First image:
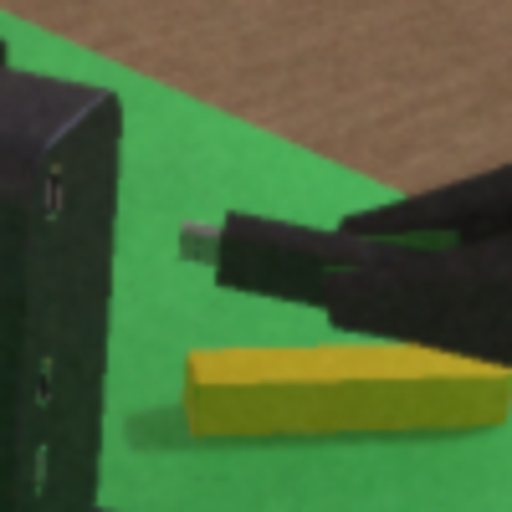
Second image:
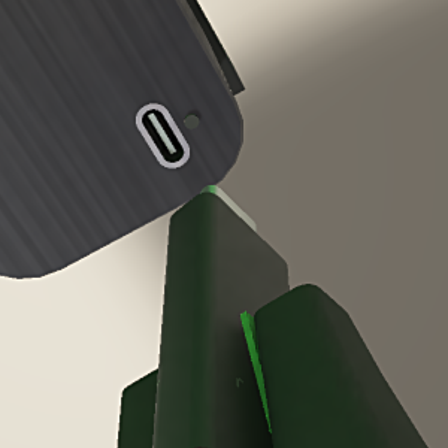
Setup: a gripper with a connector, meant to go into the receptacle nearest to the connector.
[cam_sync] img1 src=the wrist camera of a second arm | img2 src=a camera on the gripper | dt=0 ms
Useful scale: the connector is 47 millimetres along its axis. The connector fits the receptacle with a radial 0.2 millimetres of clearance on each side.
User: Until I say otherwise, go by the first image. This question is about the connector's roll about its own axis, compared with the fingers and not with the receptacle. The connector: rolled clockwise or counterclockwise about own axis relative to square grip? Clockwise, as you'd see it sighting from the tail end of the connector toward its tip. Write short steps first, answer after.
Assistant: Across its tip, its midline runs from (178, 256) to (182, 222)
Square in the fingers, that would run from (178, 258) to (182, 220)
So it's rolled about 5° counterclockwise
=> Counterclockwise
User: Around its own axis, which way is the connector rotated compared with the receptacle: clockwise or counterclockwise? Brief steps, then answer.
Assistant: Across its tip, its midline runs from (178, 256) to (182, 222)
Matched to the receptacle, that would run from (177, 260) to (183, 218)
So it's rolled about 15° counterclockwise
=> Counterclockwise
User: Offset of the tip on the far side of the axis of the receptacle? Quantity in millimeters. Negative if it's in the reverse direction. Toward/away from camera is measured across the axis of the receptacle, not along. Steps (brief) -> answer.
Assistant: The first image: tip at (180, 239), receptacle at (53, 193)
The second image: tip at (228, 210), receptacle at (163, 136)
Let g be the gap along the axis, d the offset away from the first image's camera, and s the offset downward in the first image
s ≈ 2.6 mm
In the first image it looks 22.6 mm out along the axis: 0.94 g + 0.35 d = 22.6
In the second image it looks 4.6 mm across the axis (right is positive): -0.96 d + 0.29 s = 4.6
Solving: g = 25.5 mm, d = -4.0 mm
=> -4.0
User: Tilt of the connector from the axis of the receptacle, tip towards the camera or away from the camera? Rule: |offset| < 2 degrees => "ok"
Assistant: Towards
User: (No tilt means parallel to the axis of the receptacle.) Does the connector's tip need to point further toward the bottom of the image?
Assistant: No
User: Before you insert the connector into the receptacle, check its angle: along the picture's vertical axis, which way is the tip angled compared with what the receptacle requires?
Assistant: Down
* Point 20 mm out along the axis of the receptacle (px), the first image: (159, 218)
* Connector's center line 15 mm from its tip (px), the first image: (267, 257)
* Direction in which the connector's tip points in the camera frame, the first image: [-0.98, -0.20, 0.10]
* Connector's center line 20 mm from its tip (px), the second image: (229, 312)
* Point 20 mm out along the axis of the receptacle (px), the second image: (185, 207)
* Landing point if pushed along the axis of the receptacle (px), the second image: (193, 117)
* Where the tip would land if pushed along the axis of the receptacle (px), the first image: (42, 205)
